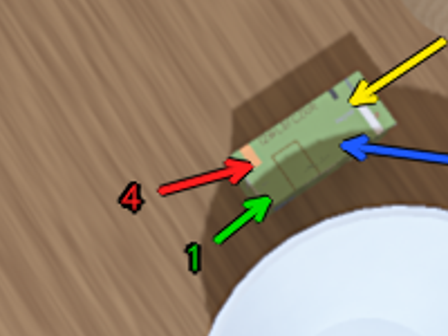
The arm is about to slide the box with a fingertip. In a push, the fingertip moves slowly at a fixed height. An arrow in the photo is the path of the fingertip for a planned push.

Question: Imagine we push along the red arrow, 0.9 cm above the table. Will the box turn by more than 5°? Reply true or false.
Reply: false
